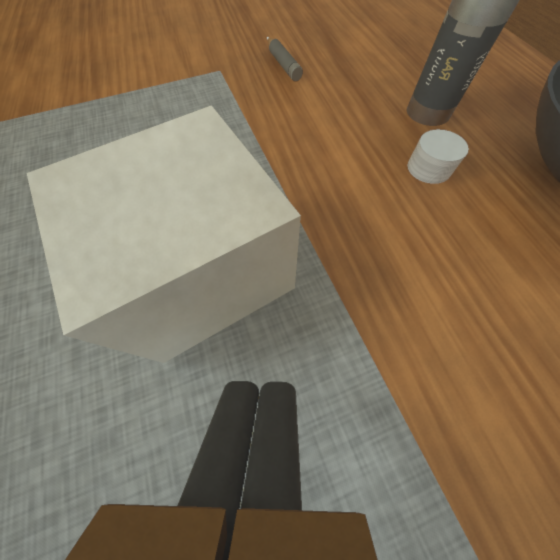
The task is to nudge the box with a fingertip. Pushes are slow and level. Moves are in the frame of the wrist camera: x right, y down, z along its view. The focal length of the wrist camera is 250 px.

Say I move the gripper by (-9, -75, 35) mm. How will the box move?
It slides, and turns counterclockwise by about 25° (seen from above).
